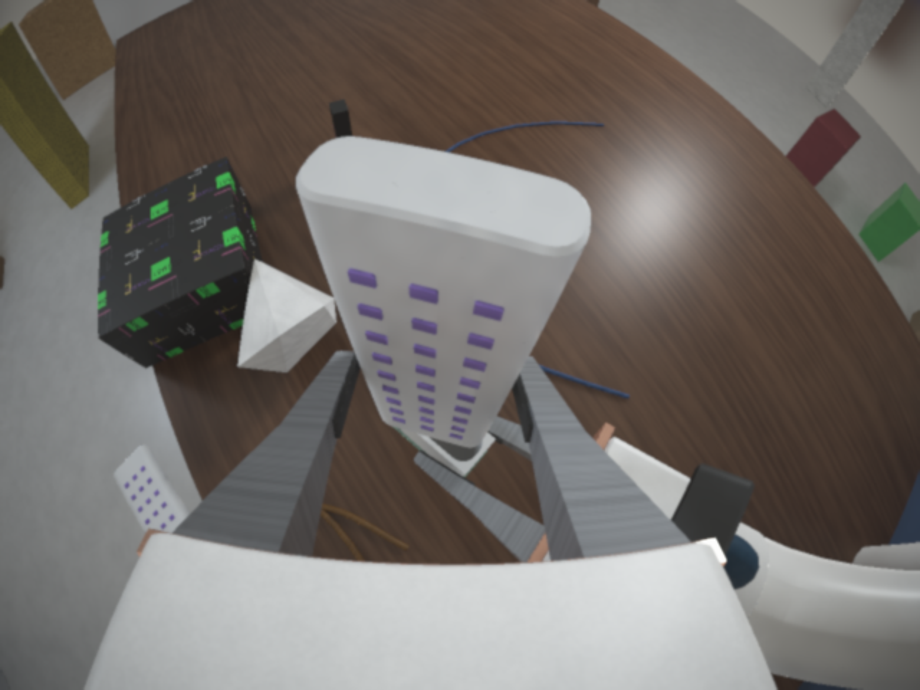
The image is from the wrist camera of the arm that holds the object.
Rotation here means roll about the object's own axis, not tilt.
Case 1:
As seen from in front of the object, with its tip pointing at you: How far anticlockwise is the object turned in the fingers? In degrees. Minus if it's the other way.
15
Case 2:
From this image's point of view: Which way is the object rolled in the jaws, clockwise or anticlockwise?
clockwise
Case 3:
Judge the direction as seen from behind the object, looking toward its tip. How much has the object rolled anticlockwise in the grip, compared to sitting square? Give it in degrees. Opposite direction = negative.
-15
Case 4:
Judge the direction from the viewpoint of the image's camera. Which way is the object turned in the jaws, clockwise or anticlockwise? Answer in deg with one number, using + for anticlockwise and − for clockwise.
-15
